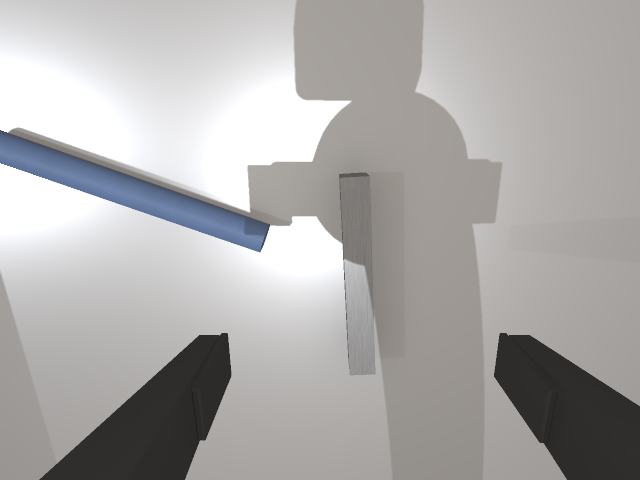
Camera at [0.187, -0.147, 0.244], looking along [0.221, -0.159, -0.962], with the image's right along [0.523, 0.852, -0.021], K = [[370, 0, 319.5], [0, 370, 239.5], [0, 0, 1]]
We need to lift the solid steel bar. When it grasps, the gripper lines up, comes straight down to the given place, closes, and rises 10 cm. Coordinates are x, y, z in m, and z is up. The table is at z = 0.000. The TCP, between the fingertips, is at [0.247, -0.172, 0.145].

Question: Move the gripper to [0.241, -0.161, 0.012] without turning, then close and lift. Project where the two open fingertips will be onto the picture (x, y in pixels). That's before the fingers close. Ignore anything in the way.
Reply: [290, 222] and [416, 221]

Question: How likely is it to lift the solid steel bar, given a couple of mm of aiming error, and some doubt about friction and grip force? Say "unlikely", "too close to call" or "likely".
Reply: likely

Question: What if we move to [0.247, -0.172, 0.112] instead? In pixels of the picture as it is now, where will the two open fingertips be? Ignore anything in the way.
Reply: [251, 307] and [459, 306]
